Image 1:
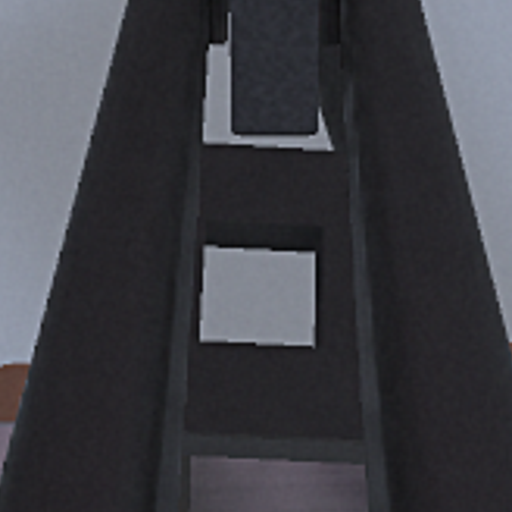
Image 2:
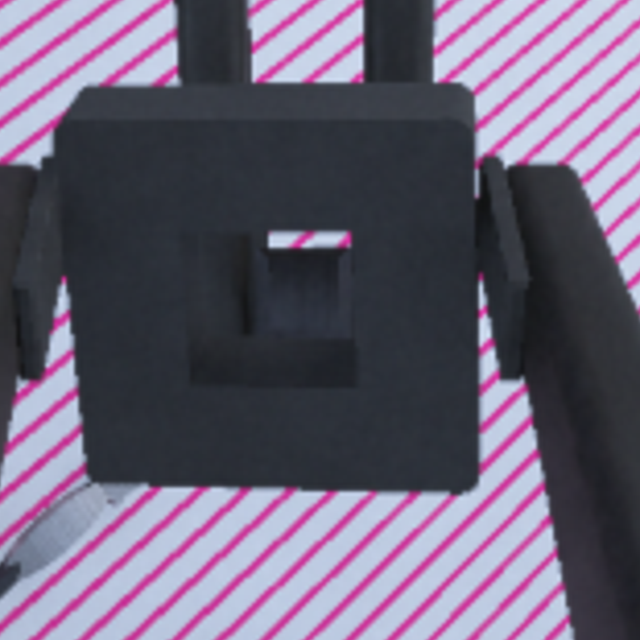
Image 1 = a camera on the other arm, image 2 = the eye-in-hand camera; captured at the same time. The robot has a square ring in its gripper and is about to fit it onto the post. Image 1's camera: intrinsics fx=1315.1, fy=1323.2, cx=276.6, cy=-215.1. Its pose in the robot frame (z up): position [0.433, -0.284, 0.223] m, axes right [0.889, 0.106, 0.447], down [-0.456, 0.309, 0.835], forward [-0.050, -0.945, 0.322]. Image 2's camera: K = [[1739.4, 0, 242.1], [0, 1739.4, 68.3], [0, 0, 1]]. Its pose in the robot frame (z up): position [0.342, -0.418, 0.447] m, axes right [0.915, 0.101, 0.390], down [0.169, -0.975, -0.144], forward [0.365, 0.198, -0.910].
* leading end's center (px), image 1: (263, 281)
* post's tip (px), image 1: (274, 119)
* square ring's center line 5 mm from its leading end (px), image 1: (259, 297)
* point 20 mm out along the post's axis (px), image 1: (274, 274)
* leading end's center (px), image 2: (281, 265)
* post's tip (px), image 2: (304, 293)
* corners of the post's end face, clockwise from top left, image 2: (269, 258), (338, 258), (339, 328), (269, 328)
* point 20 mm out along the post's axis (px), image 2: (297, 277)
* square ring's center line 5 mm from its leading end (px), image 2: (274, 292)
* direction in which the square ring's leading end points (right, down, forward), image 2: [0.14, -0.33, 0.93]
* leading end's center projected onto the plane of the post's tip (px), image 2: (290, 283)
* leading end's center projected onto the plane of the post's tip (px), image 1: (262, 124)
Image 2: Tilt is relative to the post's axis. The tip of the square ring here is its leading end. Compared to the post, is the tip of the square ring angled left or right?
Right.
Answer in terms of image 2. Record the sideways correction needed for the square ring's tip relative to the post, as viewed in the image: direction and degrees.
Left, 5°
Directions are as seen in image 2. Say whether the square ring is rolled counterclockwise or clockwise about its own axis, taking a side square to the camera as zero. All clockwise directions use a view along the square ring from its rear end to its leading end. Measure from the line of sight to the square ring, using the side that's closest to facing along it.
counterclockwise
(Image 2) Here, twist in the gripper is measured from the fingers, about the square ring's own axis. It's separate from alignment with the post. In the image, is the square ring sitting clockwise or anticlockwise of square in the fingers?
anticlockwise
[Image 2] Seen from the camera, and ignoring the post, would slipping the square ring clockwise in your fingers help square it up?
Yes
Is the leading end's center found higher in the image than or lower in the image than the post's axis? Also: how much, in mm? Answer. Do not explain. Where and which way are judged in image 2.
1.0 mm higher
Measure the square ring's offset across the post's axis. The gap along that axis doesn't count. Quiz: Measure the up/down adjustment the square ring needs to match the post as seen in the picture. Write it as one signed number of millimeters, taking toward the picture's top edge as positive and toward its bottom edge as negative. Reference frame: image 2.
-1.0 mm
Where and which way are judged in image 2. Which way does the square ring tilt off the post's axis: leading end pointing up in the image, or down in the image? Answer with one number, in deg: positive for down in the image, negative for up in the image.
-31
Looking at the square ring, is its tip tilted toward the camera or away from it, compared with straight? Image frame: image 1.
toward
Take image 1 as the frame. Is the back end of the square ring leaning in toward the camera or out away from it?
away
